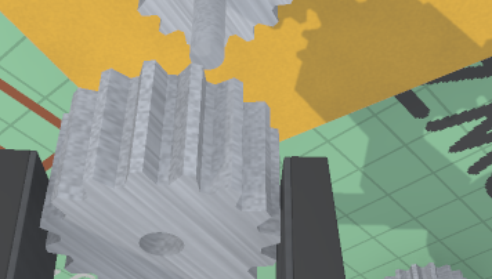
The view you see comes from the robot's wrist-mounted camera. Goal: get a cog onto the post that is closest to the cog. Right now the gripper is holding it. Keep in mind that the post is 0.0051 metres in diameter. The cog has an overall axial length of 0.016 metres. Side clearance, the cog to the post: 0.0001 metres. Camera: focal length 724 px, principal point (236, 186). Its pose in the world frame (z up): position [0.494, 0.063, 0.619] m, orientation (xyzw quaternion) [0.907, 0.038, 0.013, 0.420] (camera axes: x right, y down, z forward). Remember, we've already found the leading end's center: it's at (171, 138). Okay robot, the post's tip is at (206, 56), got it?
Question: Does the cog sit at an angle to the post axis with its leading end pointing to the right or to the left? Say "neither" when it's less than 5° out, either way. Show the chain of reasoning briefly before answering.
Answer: Leading end at (171, 138)
10 mm back along its center line: (165, 201)
If it were straight, that would be at (165, 197)
The difference has a component of 0.1 px to the left
At about 8.26 px/mm, that's 0.1 / 8.26 = 0.0 mm
Its back end leans asin(0.0 / 10) = 0° that way
So: neither
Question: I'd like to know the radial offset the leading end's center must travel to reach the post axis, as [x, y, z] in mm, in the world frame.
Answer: [4.0, 0.2, 0.0]
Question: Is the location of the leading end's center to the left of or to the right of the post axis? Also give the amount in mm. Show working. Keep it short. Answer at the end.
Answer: Leading end at (171, 138), post at (206, 56)
Gap along the axis ≈ 16.8 mm
Pushed straight on, it lands at (179, 55)
Its miss has a component of 27.9 px to the left
Scale that way ≈ 6.91 px/mm
Offset = 27.9 / 6.91 = 4.0 mm
So: left, 4.0 mm
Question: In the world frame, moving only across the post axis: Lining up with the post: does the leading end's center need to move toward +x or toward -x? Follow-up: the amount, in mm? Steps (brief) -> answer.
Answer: Move to the right ≈ 4.0 mm, along [1.00, -0.02, 0.00]
Move away from the viewer ≈ -0.3 mm, along [-0.02, -1.00, 0.00]
x: 4.0 × 1.0 + -0.3 × -0.02 = 4.0 mm
So: +x, 4.0 mm
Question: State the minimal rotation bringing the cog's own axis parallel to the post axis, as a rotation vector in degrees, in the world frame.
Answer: [-4, 0, 0]
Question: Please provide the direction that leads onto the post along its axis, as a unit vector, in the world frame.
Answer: [0.00, 0.00, -1.00]
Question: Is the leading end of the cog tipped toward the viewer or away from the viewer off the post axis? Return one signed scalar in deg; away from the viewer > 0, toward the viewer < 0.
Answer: -4
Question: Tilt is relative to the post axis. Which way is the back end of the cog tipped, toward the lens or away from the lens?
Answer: Away from the lens
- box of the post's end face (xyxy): [189, 42, 224, 69]
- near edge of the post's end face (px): (208, 42)
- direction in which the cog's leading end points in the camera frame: [0.02, -0.81, 0.59]
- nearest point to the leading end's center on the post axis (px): (202, 139)
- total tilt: 4°
